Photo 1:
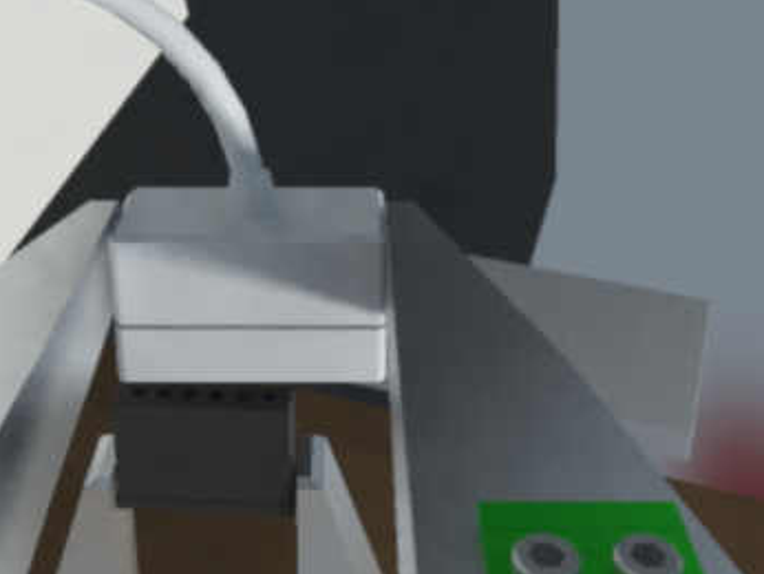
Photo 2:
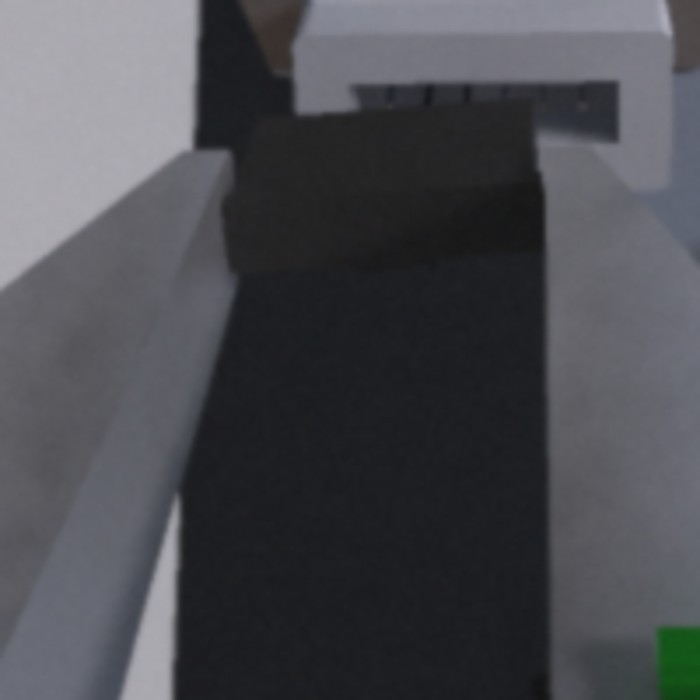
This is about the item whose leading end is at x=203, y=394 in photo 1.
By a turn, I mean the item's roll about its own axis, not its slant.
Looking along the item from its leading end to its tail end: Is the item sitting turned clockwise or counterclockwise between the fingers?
Clockwise
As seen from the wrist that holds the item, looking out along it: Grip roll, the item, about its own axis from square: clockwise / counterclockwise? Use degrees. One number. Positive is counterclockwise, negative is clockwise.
+4
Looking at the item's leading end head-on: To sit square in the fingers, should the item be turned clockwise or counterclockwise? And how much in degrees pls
Counterclockwise, 4 deg
